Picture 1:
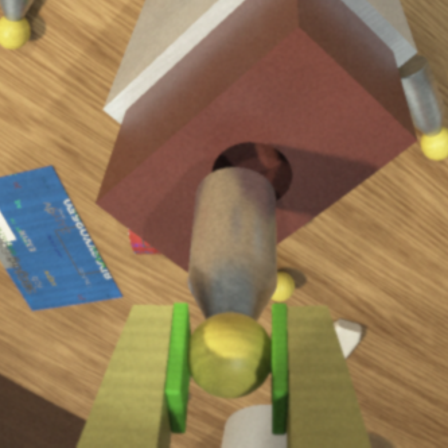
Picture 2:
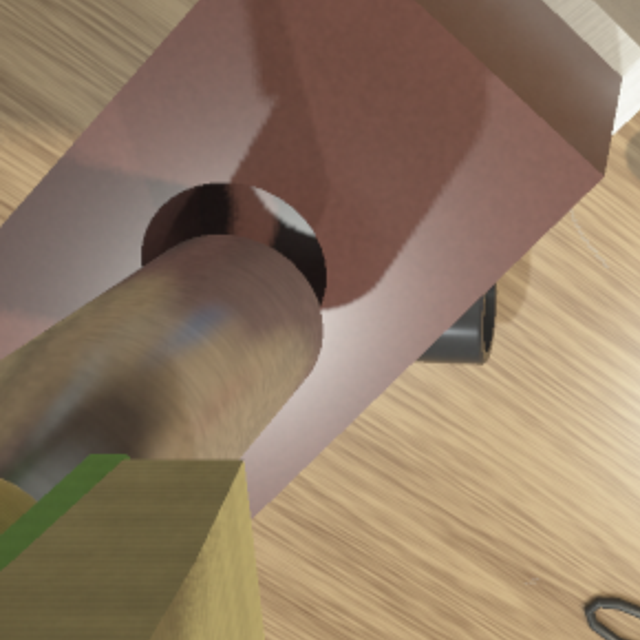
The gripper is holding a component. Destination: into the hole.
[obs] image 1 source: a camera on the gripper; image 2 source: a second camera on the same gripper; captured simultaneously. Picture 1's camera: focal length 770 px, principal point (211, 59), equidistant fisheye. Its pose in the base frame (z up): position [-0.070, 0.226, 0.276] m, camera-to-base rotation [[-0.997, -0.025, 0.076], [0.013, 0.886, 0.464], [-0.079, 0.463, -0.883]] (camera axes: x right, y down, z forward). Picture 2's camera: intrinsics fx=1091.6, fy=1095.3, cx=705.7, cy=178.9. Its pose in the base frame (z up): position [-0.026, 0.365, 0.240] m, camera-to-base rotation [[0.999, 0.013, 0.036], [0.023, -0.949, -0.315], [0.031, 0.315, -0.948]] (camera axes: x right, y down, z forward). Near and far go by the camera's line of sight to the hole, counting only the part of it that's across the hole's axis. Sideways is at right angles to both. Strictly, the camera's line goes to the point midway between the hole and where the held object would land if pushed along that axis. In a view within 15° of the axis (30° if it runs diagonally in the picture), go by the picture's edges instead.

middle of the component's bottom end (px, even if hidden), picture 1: (235, 196)
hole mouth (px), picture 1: (251, 175)
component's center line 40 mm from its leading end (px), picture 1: (230, 355)
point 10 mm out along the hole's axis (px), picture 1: (250, 204)
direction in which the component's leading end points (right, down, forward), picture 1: [0.05, -0.52, 0.85]
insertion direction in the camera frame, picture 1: [0.08, -0.46, 0.88]
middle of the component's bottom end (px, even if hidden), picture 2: (232, 321)
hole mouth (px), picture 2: (234, 268)
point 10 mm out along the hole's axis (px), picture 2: (190, 314)
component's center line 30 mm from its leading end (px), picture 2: (26, 505)
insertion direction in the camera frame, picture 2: [-0.03, -0.32, 0.95]
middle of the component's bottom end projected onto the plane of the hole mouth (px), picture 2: (268, 280)
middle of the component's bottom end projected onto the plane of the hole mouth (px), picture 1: (237, 170)

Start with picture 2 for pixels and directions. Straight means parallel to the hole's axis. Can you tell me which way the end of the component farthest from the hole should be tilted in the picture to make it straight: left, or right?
Right

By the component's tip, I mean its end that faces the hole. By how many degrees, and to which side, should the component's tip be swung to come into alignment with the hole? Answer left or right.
4 degrees, left

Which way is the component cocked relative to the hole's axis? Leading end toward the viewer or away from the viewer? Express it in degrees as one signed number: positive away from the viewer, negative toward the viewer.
2

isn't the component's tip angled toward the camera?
no

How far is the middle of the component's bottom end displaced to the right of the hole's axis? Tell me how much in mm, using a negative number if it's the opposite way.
3

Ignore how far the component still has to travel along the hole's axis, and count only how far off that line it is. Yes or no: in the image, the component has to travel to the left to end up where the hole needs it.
Yes

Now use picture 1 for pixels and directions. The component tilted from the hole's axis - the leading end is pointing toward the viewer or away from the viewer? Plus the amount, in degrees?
toward, 4°

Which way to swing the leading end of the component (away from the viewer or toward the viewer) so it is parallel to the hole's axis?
away
